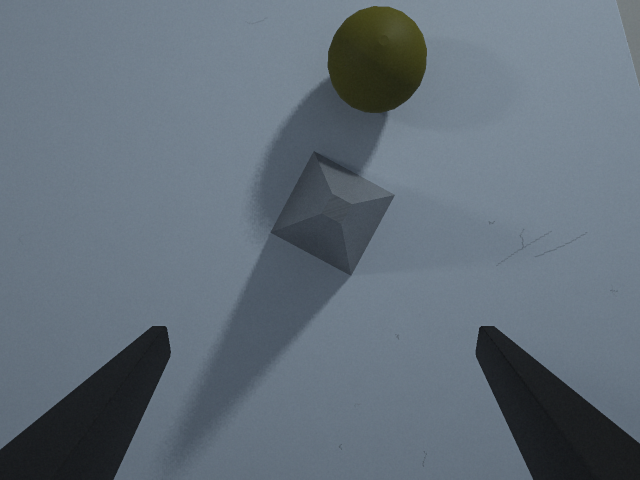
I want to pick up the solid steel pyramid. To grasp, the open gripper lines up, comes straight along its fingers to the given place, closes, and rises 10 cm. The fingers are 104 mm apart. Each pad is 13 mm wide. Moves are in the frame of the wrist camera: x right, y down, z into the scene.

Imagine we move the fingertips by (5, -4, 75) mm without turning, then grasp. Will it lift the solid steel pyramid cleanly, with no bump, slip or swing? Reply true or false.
false

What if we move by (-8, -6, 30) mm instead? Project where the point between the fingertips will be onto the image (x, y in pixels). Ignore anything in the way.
(303, 306)

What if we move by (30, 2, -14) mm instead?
(421, 357)

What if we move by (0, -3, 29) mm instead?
(322, 316)

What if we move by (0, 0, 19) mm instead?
(322, 328)

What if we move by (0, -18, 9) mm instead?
(322, 282)

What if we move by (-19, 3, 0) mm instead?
(265, 348)

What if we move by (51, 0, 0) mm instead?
(474, 339)

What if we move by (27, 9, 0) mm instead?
(403, 367)
